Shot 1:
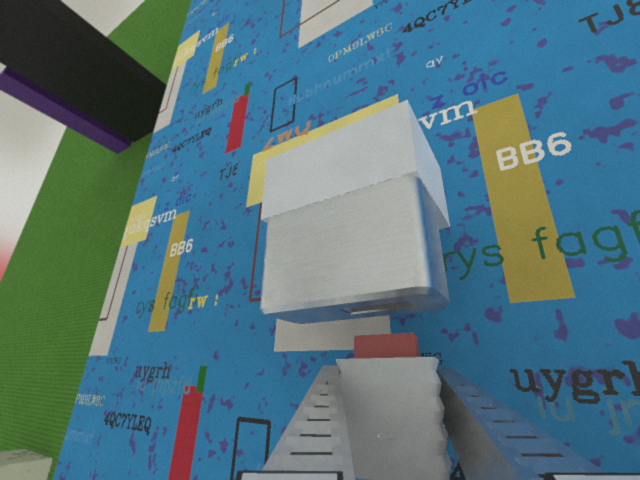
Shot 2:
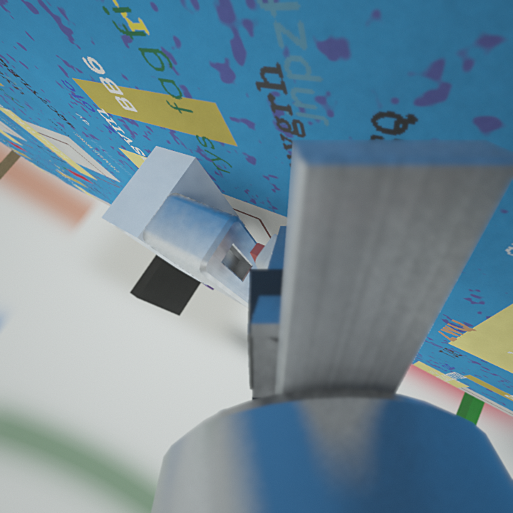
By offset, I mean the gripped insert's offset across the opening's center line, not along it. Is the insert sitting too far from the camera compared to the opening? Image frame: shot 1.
Yes
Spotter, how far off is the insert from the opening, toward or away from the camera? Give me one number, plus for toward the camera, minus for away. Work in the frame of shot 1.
-5 mm
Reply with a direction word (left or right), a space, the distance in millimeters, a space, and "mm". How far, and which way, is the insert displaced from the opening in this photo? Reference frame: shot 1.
right 2 mm
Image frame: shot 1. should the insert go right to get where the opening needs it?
no
